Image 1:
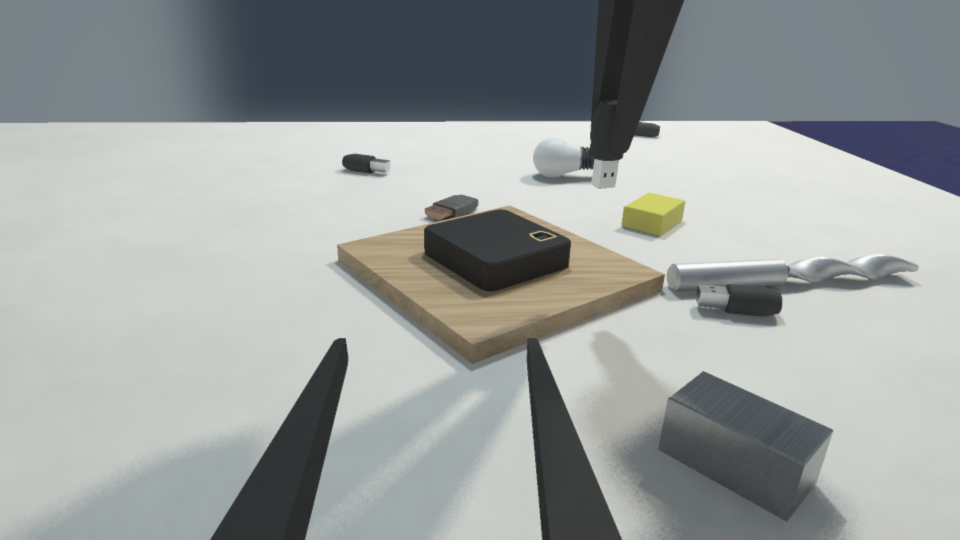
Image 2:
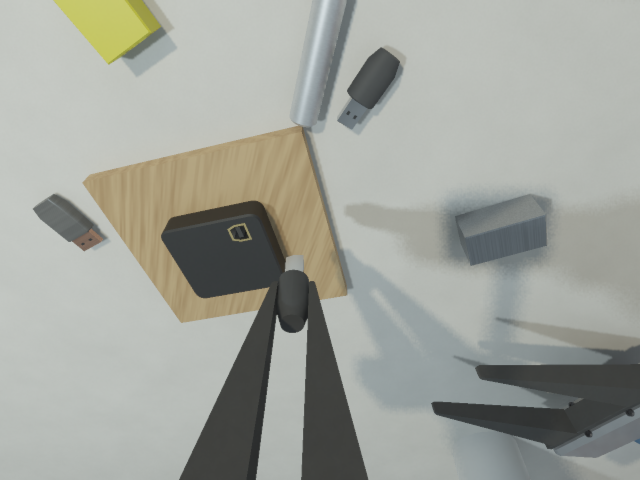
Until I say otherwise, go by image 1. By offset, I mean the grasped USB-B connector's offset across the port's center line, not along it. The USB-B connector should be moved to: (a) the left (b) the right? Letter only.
a
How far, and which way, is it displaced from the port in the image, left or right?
24 mm right
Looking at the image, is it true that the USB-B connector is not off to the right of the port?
No
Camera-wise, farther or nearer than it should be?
Nearer
